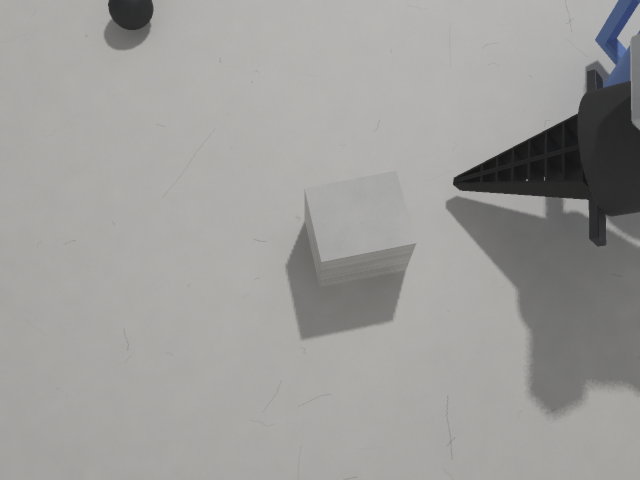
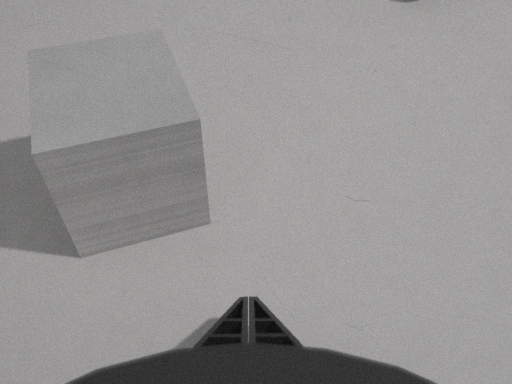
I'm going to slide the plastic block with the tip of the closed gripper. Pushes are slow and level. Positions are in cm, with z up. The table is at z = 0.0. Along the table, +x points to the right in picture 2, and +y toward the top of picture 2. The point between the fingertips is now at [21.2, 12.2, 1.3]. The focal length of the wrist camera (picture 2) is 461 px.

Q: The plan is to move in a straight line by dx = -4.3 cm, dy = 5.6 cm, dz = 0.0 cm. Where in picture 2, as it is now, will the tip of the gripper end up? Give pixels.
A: [145, 185]

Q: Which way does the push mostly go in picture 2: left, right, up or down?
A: up

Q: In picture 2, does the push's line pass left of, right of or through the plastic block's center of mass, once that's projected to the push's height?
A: Through it

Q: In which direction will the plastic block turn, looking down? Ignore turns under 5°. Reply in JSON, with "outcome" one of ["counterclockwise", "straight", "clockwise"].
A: {"outcome": "straight"}
